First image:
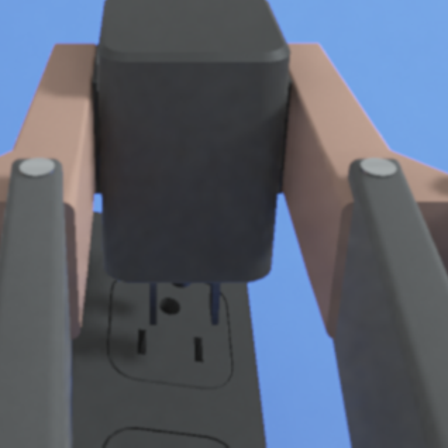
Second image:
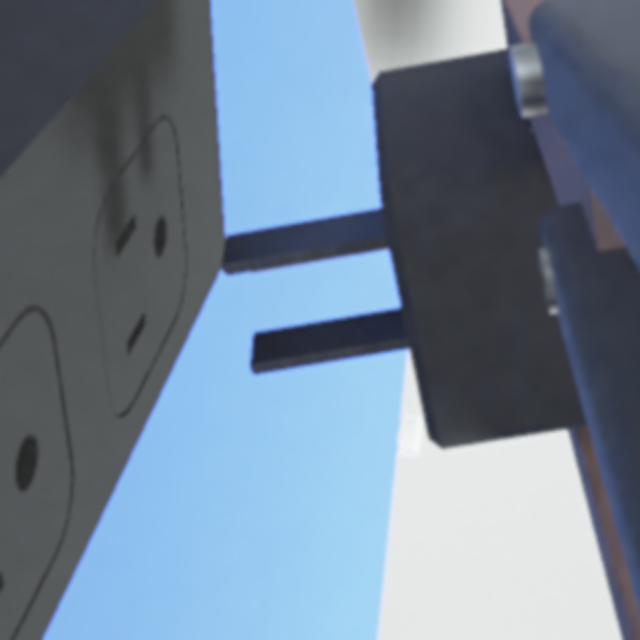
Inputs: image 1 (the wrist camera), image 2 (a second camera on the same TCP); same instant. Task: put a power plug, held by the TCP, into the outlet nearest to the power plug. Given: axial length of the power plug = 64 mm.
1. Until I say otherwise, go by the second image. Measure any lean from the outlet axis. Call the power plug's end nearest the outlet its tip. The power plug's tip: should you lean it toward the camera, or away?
away

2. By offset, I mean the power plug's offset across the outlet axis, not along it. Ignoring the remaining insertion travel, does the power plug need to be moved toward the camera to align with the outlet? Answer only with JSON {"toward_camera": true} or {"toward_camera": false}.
{"toward_camera": false}

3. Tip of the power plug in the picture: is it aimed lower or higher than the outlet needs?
lower

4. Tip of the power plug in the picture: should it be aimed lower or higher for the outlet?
higher

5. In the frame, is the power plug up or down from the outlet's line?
It's down from the line in the frame.

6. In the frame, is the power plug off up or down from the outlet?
down

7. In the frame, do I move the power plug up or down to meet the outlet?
up
